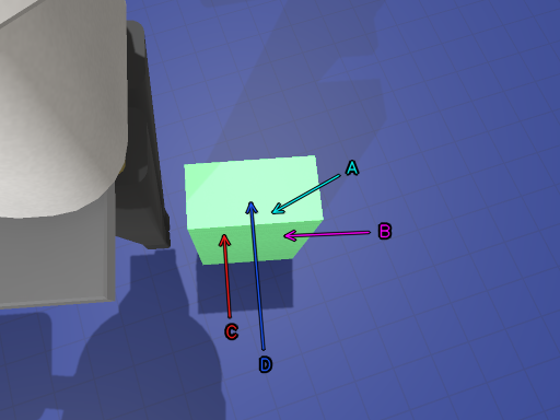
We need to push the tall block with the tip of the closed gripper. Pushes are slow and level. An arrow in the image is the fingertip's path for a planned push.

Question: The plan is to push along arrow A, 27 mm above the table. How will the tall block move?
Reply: It slides along with almost no turn.
